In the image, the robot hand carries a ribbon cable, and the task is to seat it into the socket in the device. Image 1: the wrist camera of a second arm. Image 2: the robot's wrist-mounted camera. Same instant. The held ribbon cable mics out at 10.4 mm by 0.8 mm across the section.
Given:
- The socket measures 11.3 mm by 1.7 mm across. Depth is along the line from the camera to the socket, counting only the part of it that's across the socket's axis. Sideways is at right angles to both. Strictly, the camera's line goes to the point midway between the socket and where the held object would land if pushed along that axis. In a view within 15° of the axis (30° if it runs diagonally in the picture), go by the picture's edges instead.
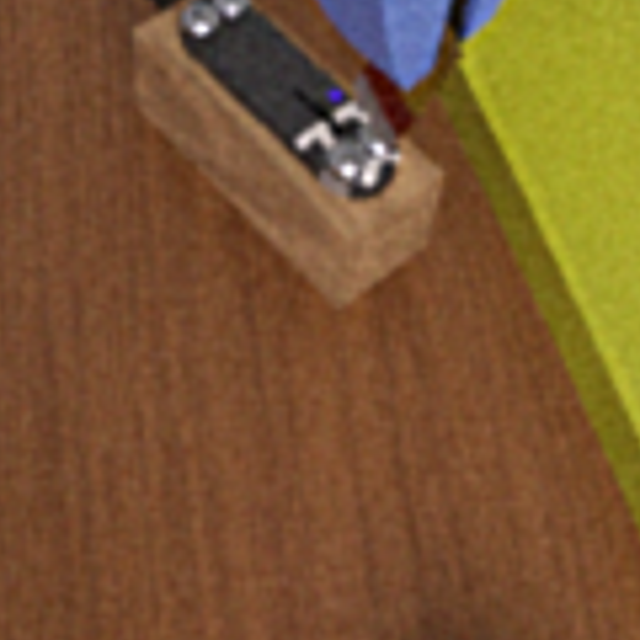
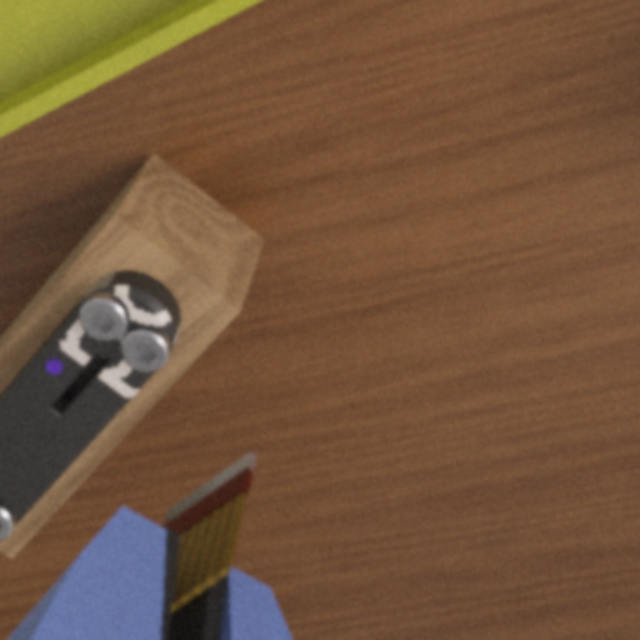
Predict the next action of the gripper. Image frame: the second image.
Swing the ribbon cable's back end 15° away from the camera, pivoting on its tip. Roll it 14° counterclockwise, as seen from its back end. Shift the ribbon cable 18 mm left and 17 mm away from the camera. Then guide it straight in.
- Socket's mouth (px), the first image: (316, 108)
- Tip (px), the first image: (371, 120)
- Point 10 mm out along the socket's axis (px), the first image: (321, 68)
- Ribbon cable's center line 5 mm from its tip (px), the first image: (384, 101)
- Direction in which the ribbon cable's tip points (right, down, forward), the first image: [-0.25, 0.34, 0.91]
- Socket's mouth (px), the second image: (79, 384)
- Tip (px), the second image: (212, 483)
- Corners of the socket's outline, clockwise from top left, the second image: (99, 352), (109, 360), (60, 416), (49, 408)
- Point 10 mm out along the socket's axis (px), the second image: (55, 429)
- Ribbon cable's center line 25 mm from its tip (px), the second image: (177, 603)
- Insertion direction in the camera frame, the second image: [0.15, -0.33, 0.93]
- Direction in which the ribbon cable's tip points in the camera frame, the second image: [0.07, -0.09, 0.99]
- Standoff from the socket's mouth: 30 mm
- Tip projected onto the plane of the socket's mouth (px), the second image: (257, 335)
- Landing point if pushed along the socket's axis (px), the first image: (349, 239)
